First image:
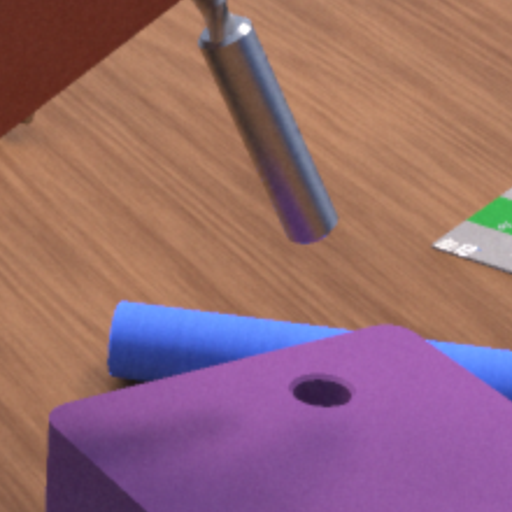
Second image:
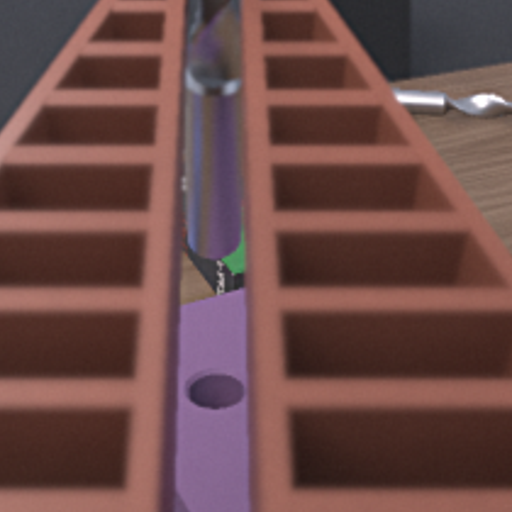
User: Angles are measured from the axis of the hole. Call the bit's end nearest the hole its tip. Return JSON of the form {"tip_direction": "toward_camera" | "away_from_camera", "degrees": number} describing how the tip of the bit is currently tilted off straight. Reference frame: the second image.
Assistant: {"tip_direction": "away_from_camera", "degrees": 26.5}
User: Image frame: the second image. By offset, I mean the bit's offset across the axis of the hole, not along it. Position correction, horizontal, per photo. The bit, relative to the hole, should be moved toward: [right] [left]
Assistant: Left
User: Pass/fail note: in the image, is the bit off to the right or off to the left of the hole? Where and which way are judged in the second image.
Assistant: Off to the right
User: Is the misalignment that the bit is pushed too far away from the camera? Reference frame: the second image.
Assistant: No
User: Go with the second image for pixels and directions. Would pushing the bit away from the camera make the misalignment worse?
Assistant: No
